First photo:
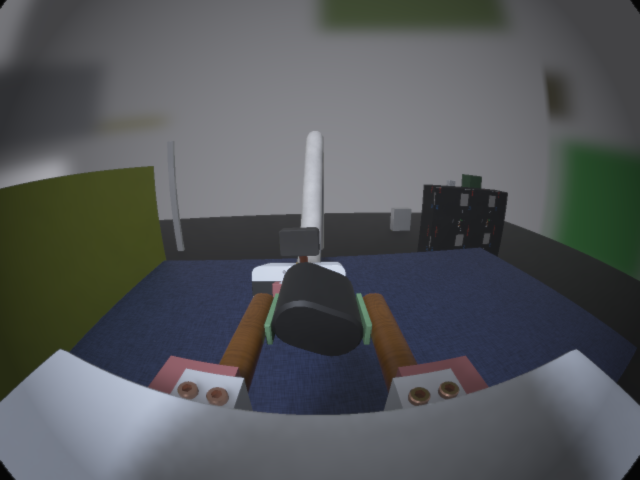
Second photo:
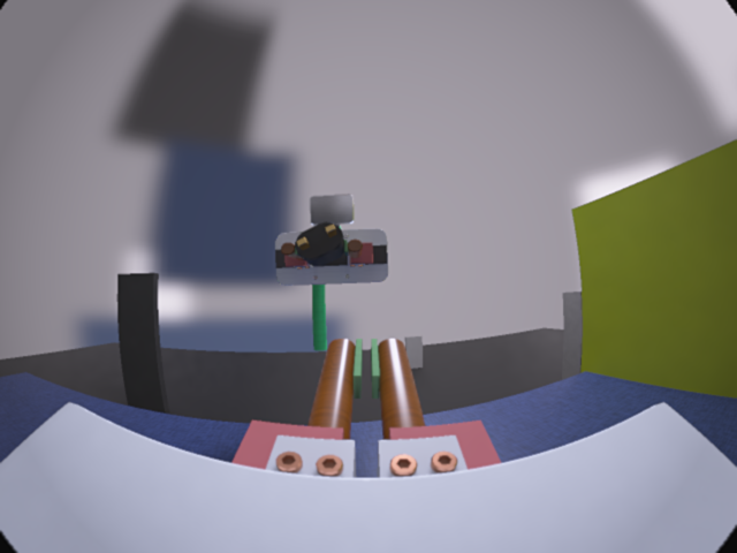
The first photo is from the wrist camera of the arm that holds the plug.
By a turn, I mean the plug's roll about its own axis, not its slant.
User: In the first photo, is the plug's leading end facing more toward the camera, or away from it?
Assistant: Away
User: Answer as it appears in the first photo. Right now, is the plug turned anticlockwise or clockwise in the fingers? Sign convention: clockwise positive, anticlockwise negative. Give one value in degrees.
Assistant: 23
